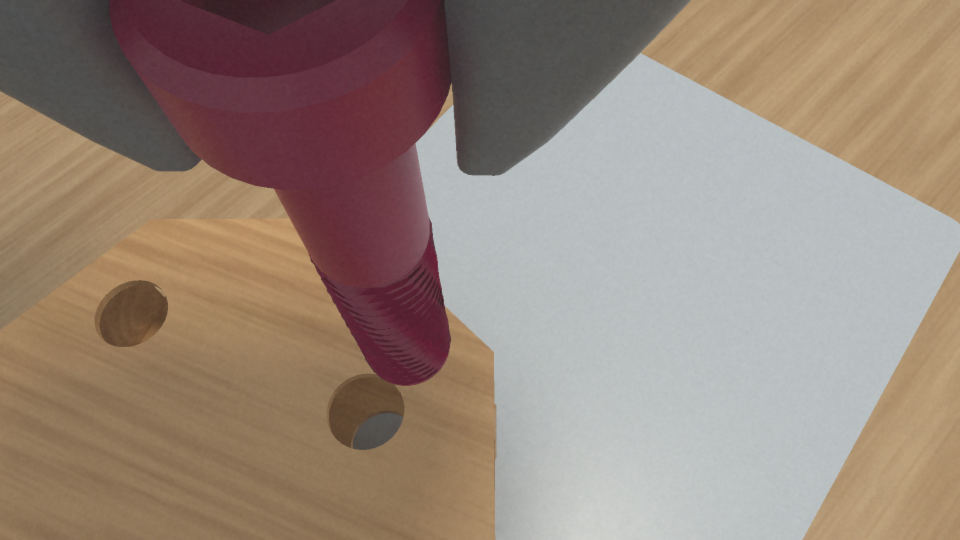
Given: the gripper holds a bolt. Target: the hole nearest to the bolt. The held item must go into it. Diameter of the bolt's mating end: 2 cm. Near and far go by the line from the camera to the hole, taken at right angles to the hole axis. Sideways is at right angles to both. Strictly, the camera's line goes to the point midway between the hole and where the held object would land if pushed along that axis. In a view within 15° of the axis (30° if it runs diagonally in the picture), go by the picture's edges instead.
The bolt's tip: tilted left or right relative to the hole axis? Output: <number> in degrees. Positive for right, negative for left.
1

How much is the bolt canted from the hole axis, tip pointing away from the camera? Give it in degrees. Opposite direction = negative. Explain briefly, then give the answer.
If it were straight, the bolt would be seen about 22° from end-on
It's seen about 19° from end-on
Its rear end leans 22 - 19 = 3° toward the camera, so its tip points away from the camera
So: 3

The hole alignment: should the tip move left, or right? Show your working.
Tip at (407, 345), hole at (365, 410)
Gap along the axis ≈ 35.6 mm
Pushed straight in, it lands at (422, 391)
Its miss has a component of 59.7 px right
Scale that way ≈ 3.8 px/mm
Offset = 59.7 / 3.8 = 15.7 mm
So: left

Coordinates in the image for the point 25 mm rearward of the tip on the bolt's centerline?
(393, 304)

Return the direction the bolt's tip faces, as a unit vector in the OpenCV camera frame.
[0.02, 0.41, 0.91]

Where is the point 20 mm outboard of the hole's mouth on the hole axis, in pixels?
(352, 388)

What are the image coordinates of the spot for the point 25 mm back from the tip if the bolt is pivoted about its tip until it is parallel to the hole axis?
(394, 299)

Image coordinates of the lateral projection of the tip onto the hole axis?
(339, 367)
